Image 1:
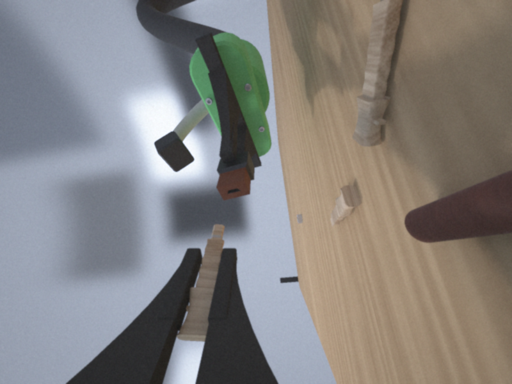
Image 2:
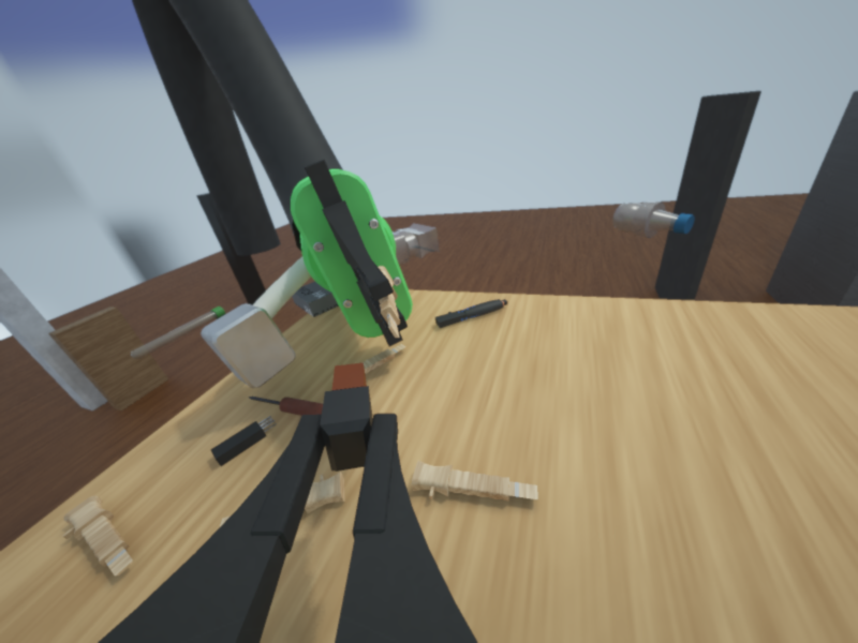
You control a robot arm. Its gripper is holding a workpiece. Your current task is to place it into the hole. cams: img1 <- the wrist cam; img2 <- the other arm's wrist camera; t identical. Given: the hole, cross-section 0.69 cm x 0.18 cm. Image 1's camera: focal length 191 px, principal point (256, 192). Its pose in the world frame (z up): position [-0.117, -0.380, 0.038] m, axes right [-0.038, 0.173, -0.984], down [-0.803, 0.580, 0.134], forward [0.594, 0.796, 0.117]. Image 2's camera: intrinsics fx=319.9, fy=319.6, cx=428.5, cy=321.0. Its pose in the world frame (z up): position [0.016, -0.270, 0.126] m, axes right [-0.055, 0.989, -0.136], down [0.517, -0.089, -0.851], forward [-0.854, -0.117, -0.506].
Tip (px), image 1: (219, 225)
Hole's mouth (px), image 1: (233, 190)
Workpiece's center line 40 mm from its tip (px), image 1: (201, 310)
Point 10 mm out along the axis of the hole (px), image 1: (231, 205)
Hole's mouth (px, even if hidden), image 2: (352, 381)
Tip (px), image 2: (393, 332)
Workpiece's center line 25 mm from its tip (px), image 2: (387, 300)
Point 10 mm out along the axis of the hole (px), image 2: (352, 363)
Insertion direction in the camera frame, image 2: [0.18, 0.48, -0.86]
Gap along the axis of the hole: 6.1 mm
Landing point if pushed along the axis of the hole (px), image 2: (395, 342)
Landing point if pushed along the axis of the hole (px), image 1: (221, 216)
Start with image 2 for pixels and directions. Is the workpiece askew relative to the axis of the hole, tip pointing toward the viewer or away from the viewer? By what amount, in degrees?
0 deg
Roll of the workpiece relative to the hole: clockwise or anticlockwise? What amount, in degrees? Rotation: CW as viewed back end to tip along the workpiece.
Clockwise, 25 deg
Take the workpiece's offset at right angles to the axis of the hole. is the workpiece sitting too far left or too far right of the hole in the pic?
too far right
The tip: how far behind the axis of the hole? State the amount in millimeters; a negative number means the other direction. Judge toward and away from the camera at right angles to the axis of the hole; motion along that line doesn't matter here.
-14.0
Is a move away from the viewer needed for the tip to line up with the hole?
Yes
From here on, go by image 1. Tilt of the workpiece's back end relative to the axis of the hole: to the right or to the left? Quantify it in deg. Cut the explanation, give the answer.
Left, 1 deg
